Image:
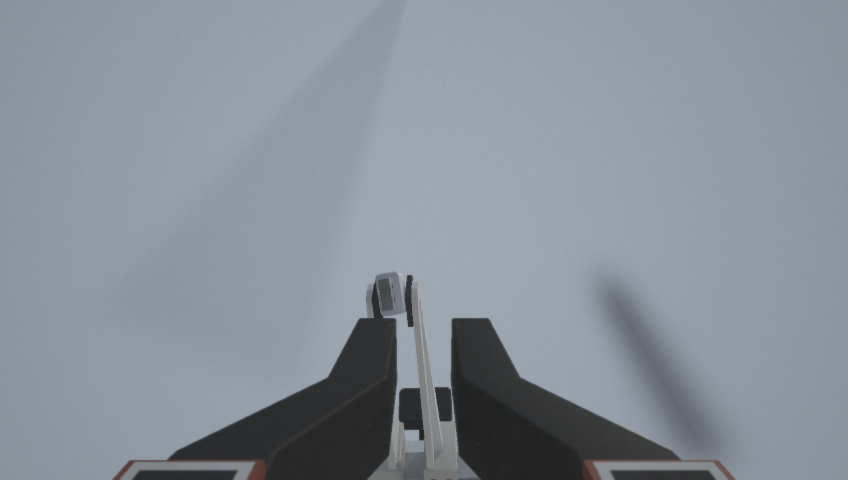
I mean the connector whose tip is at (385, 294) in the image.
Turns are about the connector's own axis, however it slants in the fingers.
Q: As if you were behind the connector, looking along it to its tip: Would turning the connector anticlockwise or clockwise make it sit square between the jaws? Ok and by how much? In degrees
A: Anticlockwise, 7 degrees
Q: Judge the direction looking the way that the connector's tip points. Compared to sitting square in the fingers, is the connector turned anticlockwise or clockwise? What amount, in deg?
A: Clockwise, 7 degrees
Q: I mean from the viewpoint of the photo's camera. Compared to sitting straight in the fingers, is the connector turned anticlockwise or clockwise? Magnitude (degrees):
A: Anticlockwise, 7 degrees
